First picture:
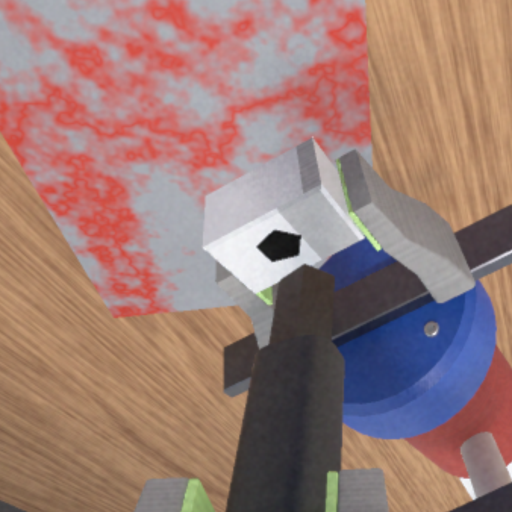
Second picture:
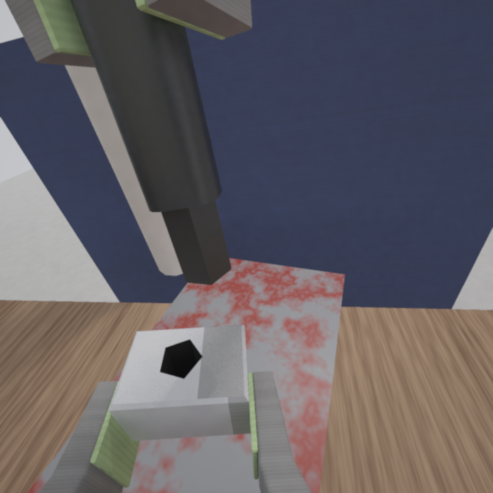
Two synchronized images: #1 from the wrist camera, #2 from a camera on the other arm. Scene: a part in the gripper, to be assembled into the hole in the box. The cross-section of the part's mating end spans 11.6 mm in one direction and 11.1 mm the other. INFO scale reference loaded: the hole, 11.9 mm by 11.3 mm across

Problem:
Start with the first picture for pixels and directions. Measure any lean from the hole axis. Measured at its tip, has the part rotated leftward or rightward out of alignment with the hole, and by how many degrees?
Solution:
Rightward, 10°
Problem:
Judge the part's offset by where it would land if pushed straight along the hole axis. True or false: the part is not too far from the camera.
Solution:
True
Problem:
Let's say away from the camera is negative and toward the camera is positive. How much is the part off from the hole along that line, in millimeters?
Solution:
+11.9 mm
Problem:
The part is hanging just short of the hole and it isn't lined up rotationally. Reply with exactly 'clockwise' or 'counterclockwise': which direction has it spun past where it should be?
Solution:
clockwise
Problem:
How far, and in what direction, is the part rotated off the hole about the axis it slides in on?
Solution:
5 degrees clockwise
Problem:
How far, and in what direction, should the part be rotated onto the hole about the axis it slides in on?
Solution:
5 degrees counterclockwise
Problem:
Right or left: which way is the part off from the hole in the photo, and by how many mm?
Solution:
Right, 5.4 mm
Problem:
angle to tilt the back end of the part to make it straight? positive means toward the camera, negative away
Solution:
-3°
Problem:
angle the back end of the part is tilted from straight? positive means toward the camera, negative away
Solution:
+3°
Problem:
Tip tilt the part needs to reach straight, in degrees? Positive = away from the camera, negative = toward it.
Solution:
-3°
